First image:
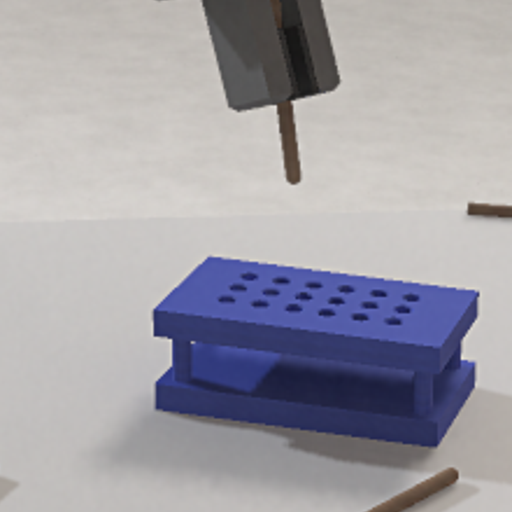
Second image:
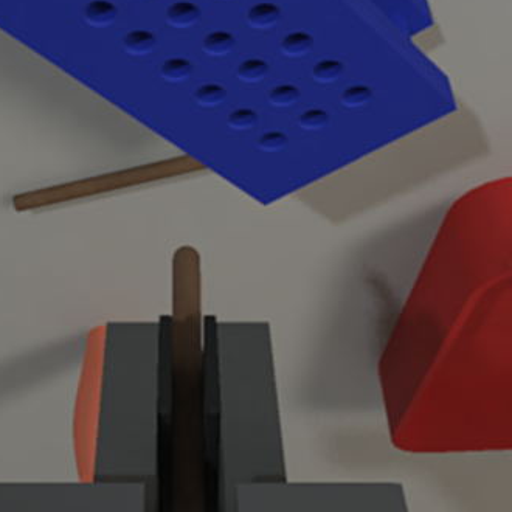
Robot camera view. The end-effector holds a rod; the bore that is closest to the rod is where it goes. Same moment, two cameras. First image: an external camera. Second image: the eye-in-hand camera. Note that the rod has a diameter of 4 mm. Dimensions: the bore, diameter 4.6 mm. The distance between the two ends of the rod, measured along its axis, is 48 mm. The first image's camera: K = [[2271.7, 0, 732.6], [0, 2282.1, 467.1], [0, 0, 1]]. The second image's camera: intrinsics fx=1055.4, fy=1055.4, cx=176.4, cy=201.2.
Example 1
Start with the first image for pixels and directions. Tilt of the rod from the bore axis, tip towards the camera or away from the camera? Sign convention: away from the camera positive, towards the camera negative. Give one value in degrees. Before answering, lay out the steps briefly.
Tip at [294, 184]
30 mm back along its center line: [279, 66]
If it were straight, that would be at [295, 68]
The difference has a component of 3.0 px away from the camera
At about 1.11 px/mm, that's 3.0 / 1.11 = 2.7 mm
Its tail end leans asin(2.7 / 30) = 5° that way, so its tip points towards the camera
So: -5
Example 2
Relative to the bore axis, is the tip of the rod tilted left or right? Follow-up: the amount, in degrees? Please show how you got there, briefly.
Tip at [294, 184]
30 mm back along its center line: [279, 66]
If it were straight, that would be at [295, 68]
The difference has a component of 15.6 px left
At about 4.11 px/mm, that's 15.6 / 4.11 = 3.8 mm
Its tail end leans asin(3.8 / 30) = 7° that way, so its tip points right
So: right, 7°
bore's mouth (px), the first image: [293, 308]
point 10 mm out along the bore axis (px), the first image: [294, 271]
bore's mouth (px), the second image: [176, 70]
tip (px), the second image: [186, 249]
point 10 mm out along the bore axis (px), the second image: [179, 118]
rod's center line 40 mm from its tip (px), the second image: [188, 504]
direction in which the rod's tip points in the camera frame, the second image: [0.00, -0.73, 0.68]
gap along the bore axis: 33.8 mm
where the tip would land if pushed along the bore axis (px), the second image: [172, 74]
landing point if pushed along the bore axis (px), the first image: [294, 309]
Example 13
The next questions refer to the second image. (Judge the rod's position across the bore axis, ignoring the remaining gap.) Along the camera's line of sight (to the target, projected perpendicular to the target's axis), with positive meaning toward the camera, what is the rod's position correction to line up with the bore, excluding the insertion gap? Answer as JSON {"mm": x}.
{"mm": 0.9}
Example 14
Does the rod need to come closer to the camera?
Yes.
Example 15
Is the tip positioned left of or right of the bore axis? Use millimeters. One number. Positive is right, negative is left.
-0.6
